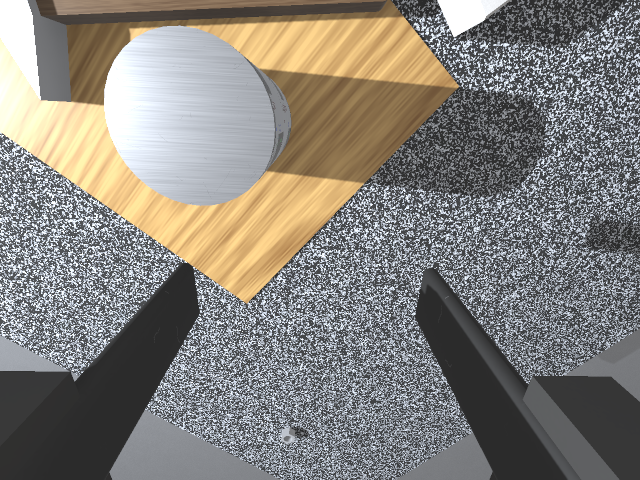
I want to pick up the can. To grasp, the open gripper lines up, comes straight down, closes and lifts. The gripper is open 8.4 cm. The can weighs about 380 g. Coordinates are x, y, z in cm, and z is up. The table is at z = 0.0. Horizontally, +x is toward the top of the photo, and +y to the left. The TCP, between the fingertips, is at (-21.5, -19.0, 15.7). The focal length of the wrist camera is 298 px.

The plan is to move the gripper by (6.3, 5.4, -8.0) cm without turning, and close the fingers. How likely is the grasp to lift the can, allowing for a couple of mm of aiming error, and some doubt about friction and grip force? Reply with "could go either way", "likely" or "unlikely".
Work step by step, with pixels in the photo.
Open fingertips: (131, 110) and (288, 116)
Their height above the table: 7.6 cm
Way in: clear.
The fingers overlap it by 3.4 cm from their tips.
Width at the pads: 7.3 cm
Once gripped, the pads press on it head-on.
Weight: about 380 g
Center of mass: (225, 122), 0.5 cm horizontally from the middle of where it's gripped
The pads can hold that.
Answer: likely

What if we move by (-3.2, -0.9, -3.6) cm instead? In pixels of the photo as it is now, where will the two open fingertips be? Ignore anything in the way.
(249, 304) and (406, 306)

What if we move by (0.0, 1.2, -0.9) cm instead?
(175, 279) and (383, 283)
